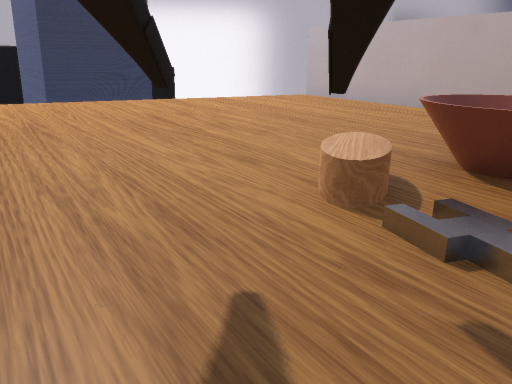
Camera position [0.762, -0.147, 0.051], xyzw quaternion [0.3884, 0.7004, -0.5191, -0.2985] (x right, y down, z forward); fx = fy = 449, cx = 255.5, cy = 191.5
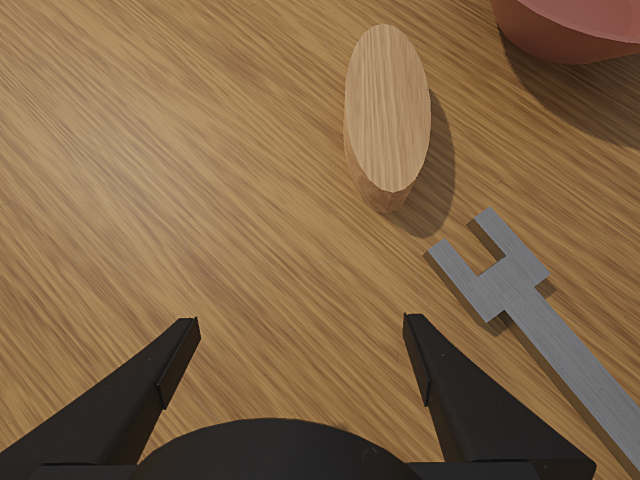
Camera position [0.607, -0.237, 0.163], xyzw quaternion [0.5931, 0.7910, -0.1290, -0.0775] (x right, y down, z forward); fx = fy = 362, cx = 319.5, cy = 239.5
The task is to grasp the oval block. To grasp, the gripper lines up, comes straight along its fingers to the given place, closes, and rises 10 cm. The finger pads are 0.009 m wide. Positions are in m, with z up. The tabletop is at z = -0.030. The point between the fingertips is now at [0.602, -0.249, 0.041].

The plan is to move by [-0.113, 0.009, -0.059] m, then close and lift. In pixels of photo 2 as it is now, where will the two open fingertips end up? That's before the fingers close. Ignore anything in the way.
[324, 144] and [443, 140]

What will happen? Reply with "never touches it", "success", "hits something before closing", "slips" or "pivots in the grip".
success

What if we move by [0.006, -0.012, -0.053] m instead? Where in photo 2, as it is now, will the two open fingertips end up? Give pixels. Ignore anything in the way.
[211, 339] and [354, 336]
